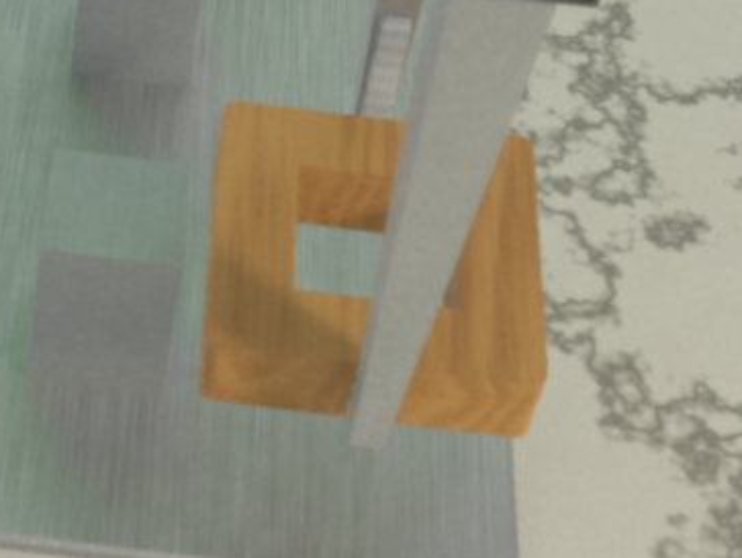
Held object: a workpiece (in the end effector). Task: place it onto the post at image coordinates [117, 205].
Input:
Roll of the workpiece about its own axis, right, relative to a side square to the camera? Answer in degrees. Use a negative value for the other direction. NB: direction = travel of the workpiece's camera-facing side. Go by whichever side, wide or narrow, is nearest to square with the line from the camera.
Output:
10.8
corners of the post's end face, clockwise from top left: (54, 148), (191, 164), (183, 266), (40, 248)
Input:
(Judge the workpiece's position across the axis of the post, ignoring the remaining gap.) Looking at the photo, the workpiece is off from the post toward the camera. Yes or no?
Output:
Yes
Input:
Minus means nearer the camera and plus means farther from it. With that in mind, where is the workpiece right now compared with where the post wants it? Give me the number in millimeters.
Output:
-11.2 mm
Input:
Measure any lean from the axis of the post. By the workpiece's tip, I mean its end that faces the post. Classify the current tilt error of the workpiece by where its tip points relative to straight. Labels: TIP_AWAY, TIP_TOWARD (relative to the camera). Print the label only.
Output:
TIP_AWAY
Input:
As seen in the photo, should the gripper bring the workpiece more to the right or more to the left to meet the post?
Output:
It should bring it more to the left.
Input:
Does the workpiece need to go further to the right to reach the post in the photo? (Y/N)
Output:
N
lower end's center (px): (363, 291)
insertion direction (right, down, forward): [-0.08, 0.73, 0.68]
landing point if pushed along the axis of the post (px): (358, 310)
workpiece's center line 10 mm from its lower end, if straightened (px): (375, 243)
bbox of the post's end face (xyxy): [40, 148, 191, 266]
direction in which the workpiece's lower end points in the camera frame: [-0.07, 0.70, 0.71]
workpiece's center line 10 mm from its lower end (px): (375, 245)
